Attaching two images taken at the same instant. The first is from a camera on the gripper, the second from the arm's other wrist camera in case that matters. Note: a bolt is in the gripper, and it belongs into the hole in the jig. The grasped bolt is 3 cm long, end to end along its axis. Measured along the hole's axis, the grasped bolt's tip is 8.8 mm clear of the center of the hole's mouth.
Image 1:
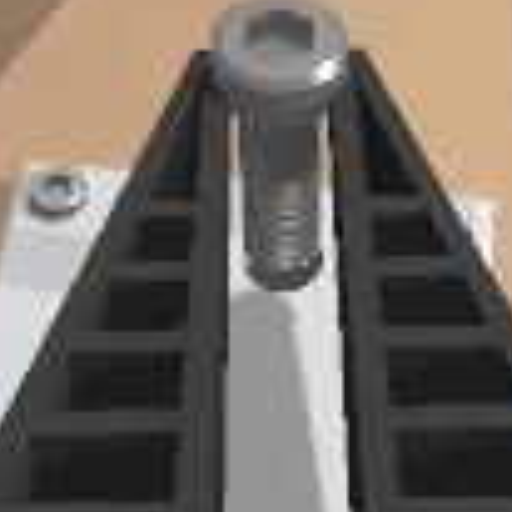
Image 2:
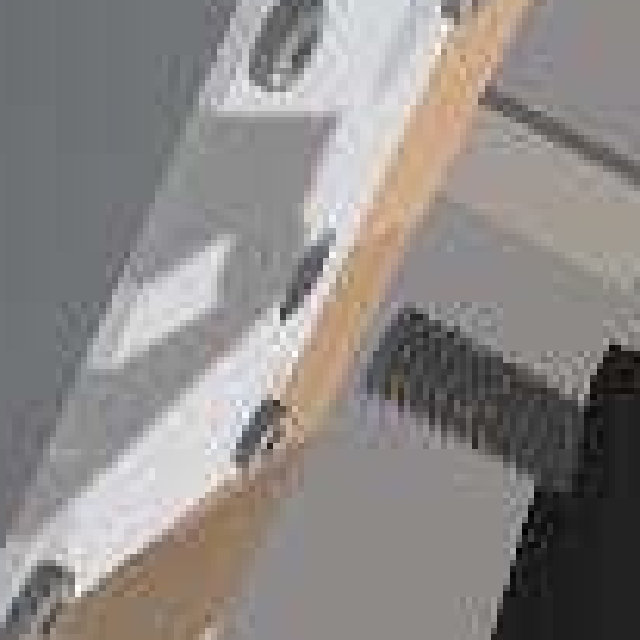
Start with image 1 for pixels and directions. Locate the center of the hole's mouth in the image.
(282, 258)
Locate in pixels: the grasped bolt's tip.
(281, 241)
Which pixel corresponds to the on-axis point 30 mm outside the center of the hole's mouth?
(280, 62)
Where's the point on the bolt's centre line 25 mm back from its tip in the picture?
(279, 70)
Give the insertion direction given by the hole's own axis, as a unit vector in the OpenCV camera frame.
[0.01, 0.72, 0.69]
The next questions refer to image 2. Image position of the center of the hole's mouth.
(307, 274)
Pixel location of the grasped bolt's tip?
(385, 347)
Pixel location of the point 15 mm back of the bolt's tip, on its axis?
(559, 441)
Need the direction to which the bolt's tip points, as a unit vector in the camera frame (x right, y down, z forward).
[-0.88, -0.47, 0.09]
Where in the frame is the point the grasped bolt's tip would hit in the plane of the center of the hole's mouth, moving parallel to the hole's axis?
(284, 292)
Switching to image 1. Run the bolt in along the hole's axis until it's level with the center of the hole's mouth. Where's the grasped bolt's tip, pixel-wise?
(282, 294)
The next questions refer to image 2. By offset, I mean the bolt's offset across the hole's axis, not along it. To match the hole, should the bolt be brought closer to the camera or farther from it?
Farther
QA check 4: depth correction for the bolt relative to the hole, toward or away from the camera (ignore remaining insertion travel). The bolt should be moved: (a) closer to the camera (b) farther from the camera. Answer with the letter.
b
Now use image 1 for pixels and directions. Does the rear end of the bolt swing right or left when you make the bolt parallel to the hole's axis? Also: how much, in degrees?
0 degrees
